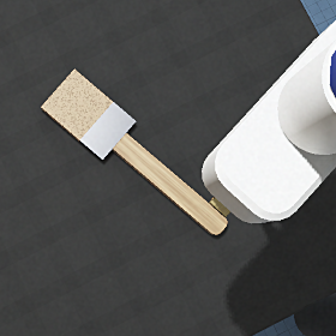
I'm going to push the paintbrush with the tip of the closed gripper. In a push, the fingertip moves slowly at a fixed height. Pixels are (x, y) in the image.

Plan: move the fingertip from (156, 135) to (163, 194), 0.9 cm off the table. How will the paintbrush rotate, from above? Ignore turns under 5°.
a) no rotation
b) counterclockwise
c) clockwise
c
